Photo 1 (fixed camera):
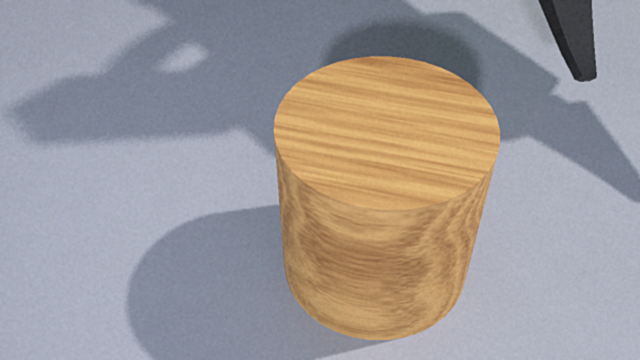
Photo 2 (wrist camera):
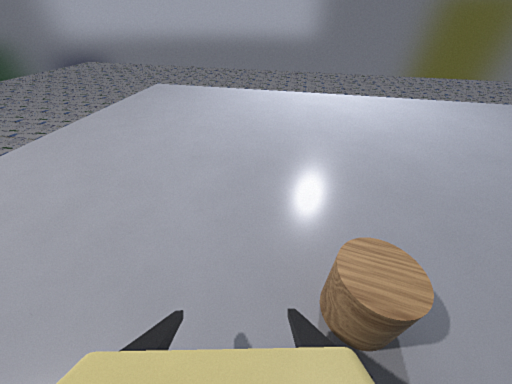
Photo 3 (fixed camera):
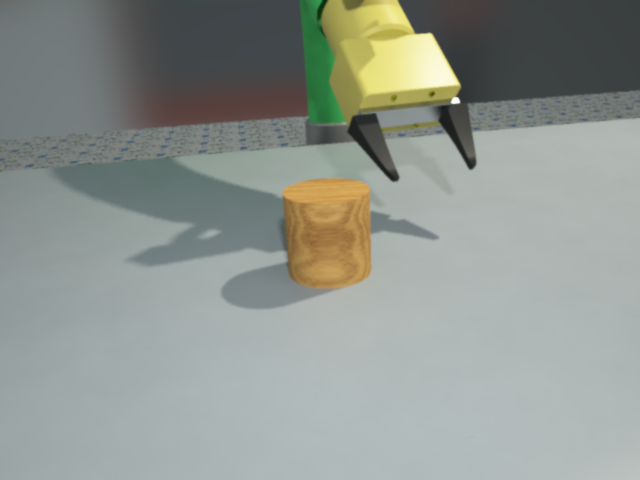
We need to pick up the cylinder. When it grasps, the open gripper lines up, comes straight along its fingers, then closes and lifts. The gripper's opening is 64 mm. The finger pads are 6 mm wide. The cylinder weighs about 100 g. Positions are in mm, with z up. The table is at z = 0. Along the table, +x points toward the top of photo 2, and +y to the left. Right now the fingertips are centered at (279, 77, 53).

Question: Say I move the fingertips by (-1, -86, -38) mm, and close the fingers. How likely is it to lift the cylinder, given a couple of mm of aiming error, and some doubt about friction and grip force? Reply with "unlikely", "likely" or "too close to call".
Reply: unlikely
